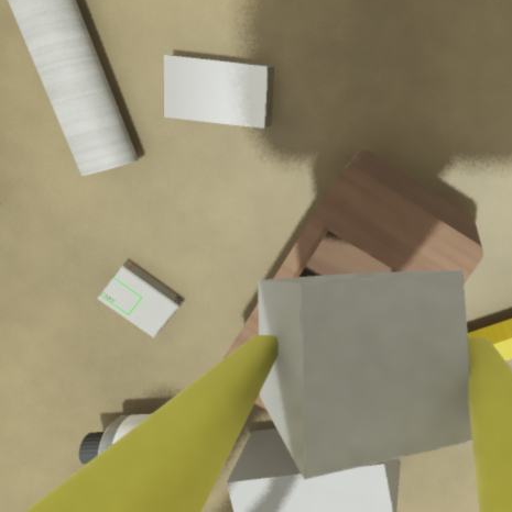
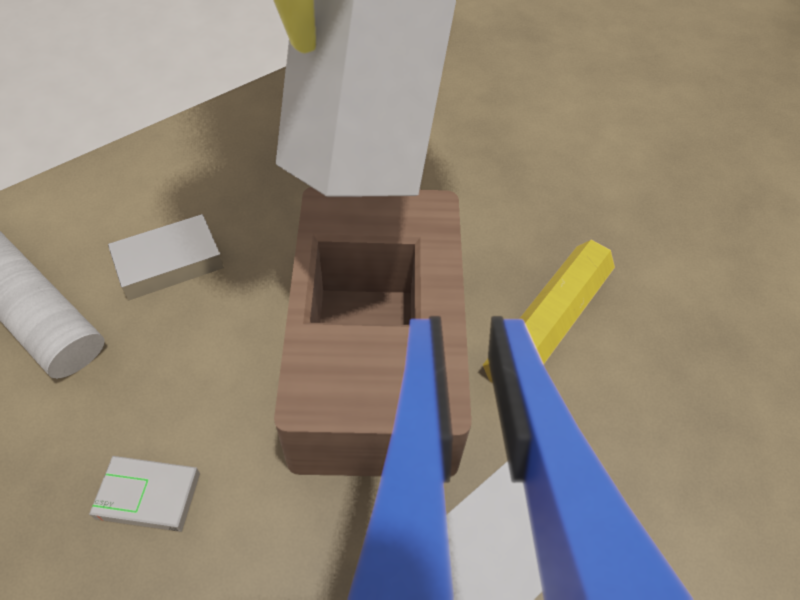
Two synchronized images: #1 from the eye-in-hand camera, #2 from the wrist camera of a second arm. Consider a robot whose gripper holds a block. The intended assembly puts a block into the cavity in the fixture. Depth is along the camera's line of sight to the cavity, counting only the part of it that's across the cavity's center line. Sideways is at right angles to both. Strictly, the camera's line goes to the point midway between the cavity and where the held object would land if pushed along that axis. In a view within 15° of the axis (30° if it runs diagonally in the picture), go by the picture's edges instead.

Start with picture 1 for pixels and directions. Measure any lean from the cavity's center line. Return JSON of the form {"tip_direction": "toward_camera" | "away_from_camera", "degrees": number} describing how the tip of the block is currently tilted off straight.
{"tip_direction": "away_from_camera", "degrees": 29.5}
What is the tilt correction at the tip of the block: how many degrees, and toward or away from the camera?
29.5° toward the camera
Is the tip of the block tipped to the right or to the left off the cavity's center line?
left
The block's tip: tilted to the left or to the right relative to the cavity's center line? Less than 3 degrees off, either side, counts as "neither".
left
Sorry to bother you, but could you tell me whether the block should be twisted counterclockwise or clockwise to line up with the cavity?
Clockwise
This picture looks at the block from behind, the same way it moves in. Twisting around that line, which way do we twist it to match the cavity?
Clockwise.
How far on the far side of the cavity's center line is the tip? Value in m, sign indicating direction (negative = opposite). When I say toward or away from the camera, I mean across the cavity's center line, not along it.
-0.0072
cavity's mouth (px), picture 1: (344, 295)
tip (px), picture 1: (315, 331)
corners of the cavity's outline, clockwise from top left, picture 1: (327, 232), (410, 282), (360, 355), (278, 308)
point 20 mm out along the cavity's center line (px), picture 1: (335, 319)
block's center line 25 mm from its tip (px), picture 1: (335, 339)
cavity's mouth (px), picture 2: (364, 278)
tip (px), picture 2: (346, 180)
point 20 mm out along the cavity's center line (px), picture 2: (364, 243)
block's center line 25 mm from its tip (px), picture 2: (358, 100)
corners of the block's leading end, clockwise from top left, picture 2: (275, 164), (362, 166), (418, 196), (326, 196)
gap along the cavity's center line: 0.0439 m
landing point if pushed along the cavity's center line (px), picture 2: (350, 264)
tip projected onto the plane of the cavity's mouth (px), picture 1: (340, 275)
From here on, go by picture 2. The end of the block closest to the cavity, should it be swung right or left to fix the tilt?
It should be swung right.
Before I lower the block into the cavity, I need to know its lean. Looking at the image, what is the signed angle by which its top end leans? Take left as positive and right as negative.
-10.4°
